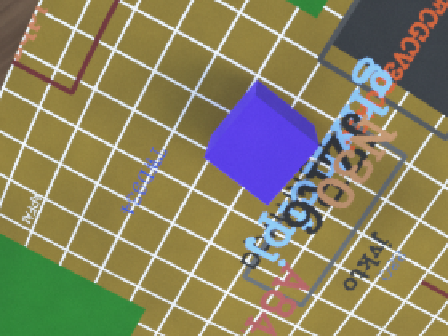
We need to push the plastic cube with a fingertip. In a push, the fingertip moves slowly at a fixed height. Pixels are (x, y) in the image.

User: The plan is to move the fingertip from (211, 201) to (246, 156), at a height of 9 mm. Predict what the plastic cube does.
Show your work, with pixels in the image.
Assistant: In the image, it goes mostly up.
The center of mass is at (262, 140). Projected to the push's height, it's at (262, 135).
The push's line passes through the center of mass.
Pushing up, through the center of mass, slides it with almost no turn.
Answer: It slides along with almost no turn.
